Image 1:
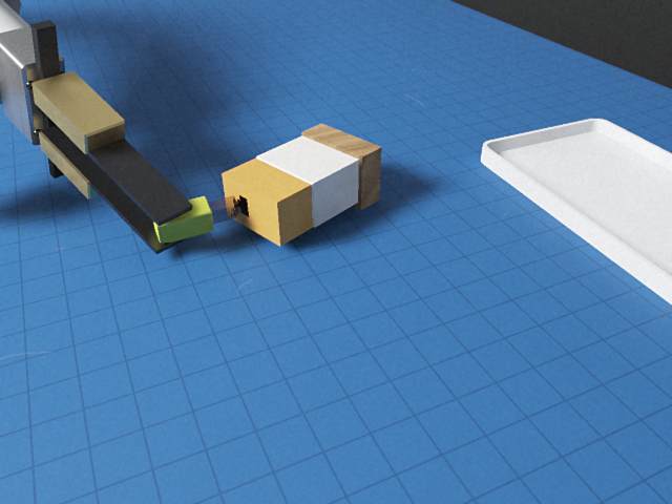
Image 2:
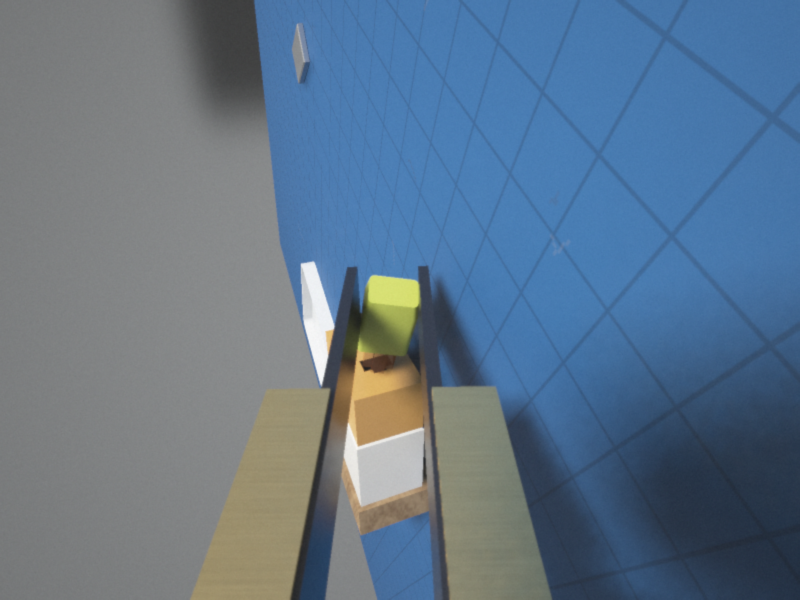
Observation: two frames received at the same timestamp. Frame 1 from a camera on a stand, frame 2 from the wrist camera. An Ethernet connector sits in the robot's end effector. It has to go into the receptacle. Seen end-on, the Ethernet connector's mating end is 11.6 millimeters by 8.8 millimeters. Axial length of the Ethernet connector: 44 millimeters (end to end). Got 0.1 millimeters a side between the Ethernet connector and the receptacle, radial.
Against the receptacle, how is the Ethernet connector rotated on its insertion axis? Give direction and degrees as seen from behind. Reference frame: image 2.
Clockwise 21°

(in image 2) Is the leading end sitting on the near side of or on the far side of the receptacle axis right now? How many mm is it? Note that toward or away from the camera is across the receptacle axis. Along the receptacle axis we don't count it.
2.7 mm to the near side

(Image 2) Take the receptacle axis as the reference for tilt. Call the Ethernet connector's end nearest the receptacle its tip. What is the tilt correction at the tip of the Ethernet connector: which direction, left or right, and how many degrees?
Right, 8°

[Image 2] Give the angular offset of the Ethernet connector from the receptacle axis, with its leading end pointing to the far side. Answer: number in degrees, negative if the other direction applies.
20

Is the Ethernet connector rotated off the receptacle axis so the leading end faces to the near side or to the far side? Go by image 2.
far side

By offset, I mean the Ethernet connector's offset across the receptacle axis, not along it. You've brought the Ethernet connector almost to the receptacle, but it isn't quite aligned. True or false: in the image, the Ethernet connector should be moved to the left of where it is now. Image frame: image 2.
True

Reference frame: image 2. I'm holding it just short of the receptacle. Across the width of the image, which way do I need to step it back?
To the left.
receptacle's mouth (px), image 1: (244, 206)
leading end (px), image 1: (236, 206)
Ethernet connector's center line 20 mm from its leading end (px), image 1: (200, 216)
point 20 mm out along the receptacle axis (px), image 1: (214, 221)
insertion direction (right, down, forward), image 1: [0.68, -0.44, 0.59]
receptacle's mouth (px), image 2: (376, 362)
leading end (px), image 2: (377, 360)
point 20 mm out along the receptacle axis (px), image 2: (374, 321)
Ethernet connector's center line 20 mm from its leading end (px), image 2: (384, 332)
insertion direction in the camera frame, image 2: [0.00, 0.84, 0.54]
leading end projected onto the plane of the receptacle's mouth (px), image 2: (378, 367)
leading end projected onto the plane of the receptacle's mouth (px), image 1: (240, 204)

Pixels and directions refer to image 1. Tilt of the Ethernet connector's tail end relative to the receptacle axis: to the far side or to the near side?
far side

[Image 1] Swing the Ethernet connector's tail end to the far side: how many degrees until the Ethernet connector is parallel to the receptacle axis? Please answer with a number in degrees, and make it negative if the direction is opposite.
-18

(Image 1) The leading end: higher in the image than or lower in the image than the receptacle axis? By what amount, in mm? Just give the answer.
1.8 mm higher
